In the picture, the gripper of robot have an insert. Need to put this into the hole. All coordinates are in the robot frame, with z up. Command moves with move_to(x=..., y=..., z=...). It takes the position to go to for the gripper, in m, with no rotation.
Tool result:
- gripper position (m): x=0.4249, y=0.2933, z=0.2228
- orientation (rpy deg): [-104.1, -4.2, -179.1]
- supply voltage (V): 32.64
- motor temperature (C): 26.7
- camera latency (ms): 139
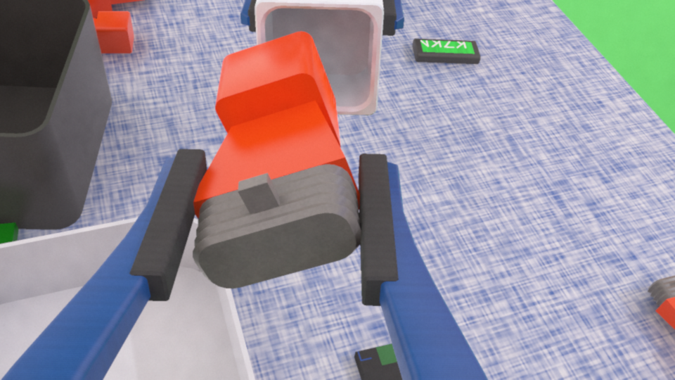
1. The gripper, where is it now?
x=0.4249, y=0.2933, z=0.2228
